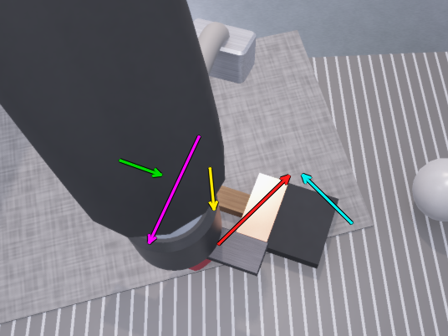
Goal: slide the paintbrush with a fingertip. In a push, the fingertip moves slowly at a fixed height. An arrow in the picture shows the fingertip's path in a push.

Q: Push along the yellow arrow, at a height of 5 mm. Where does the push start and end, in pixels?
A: From (210, 168) to (214, 208)

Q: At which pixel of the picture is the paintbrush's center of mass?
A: (256, 209)

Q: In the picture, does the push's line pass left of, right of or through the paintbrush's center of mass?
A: Left of it

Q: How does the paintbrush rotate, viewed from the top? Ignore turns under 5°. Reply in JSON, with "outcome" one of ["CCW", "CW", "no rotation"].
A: {"outcome": "CCW"}
